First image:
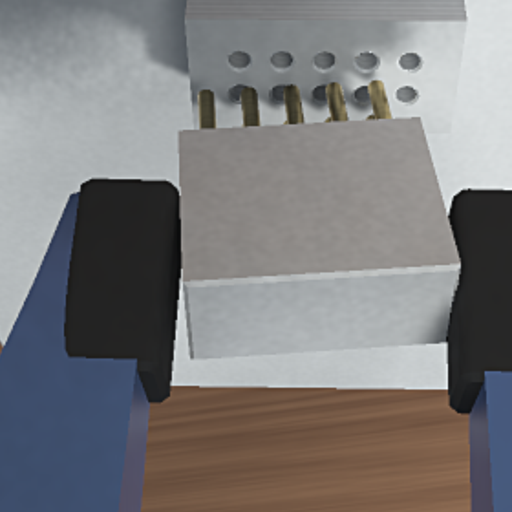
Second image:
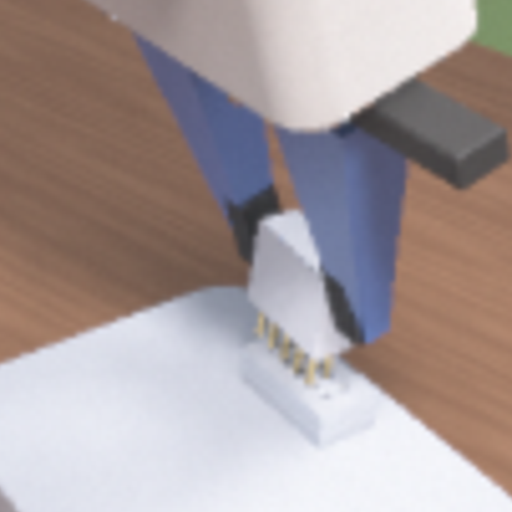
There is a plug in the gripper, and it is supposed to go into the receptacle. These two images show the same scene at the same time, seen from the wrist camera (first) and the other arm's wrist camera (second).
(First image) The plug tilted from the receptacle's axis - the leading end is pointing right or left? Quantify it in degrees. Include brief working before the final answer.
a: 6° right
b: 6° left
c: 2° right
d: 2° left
Leading end at [291, 108]
20 mm back along its center line: [316, 282]
If it were straight, that would be at [288, 293]
The difference has a component of 28.6 px right
At about 14.11 px/mm, that's 28.6 / 14.11 = 2.0 mm
Its tail end leans asin(2.0 / 20) = 6° that way, so its leading end points left
So: b

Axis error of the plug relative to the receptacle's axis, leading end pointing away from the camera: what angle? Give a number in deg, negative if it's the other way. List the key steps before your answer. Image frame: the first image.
Leading end at [291, 108]
20 mm back along its center line: [316, 282]
If it were straight, that would be at [288, 293]
The difference has a component of 10.5 px towards the camera
At about 9.03 px/mm, that's 10.5 / 9.03 = 1.2 mm
Its tail end leans asin(1.2 / 20) = 3° that way, so its leading end points away from the camera
So: 3

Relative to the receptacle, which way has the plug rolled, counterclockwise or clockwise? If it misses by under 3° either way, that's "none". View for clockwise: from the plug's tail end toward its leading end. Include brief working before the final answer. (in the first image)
Across its leading end, its midline runs from [199, 113] to [382, 103]
Matched to the receptacle, that would run from [199, 113] to [382, 103]
So it's rolled about 0°
So: none

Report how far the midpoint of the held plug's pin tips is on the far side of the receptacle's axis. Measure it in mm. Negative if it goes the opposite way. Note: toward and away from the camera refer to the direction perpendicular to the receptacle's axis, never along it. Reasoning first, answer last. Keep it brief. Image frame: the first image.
The first image: leading end at [291, 108], receptacle at [323, 79]
The second image: leading end at [292, 355], receptacle at [308, 369]
Let g be the gap along the axis, d the offset away from the first image's camera, and s the offset to the right in the first image
s ≈ -2.7 mm
In the first image it looks 2.4 mm out along the axis: 0.63 g + 0.77 d + 0.02 s = 2.4
In the second image it looks 2.2 mm out along the axis: 0.8 g - 0.38 d - 0.46 s = 2.2
Solving: g = 2.0 mm, d = 1.6 mm
So: 1.6

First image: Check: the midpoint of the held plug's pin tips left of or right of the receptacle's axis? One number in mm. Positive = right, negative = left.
-2.7
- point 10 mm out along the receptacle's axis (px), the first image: [324, 162]
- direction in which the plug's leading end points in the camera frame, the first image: [-0.08, -0.71, 0.70]
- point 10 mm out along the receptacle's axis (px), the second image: [310, 320]
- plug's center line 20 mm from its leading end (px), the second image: [309, 259]
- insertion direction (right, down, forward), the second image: [0.02, 0.90, 0.43]
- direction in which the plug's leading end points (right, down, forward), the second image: [-0.08, 0.87, 0.48]
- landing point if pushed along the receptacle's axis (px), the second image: [291, 364]
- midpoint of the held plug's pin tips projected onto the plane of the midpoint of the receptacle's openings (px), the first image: [291, 93]
